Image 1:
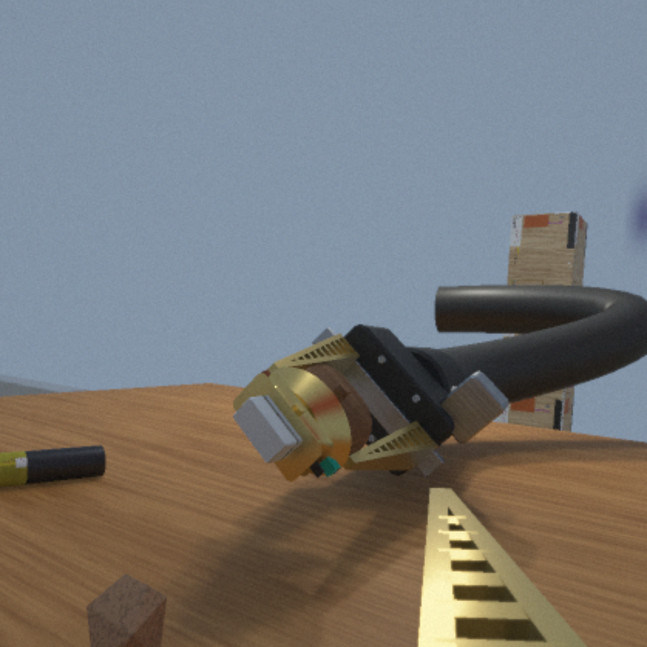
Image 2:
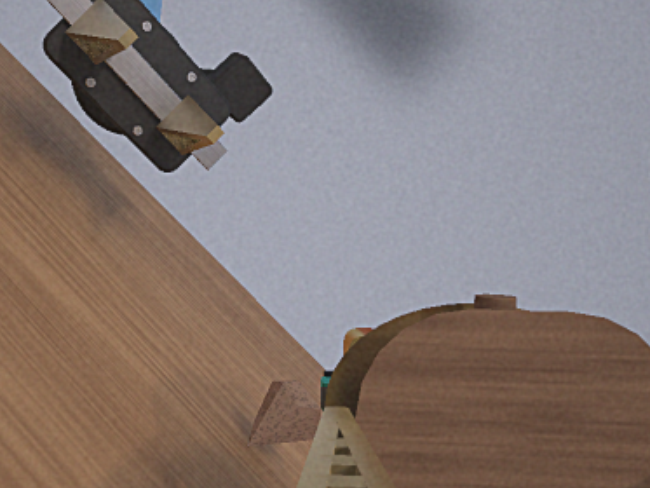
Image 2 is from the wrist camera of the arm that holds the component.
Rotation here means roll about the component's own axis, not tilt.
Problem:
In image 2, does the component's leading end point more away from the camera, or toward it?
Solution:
Away
